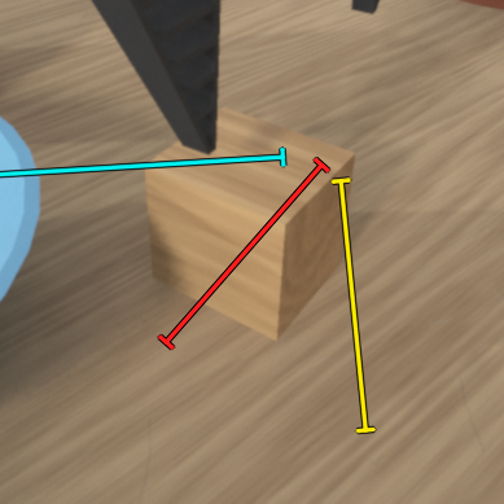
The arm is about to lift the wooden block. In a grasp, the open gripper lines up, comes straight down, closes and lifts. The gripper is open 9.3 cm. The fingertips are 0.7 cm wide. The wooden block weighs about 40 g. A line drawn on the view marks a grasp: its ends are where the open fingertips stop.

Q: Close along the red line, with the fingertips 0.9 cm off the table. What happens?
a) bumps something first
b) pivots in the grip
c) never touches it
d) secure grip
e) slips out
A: d
